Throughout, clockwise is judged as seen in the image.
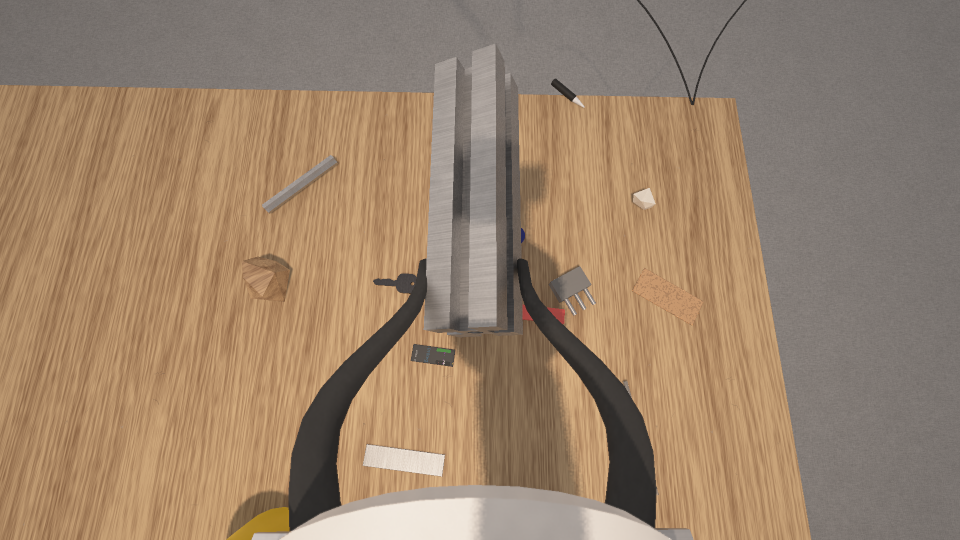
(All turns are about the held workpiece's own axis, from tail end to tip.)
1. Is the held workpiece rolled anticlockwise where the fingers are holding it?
yes
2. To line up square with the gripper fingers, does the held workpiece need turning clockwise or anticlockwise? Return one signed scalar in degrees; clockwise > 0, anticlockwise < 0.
25
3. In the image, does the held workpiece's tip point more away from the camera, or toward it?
away
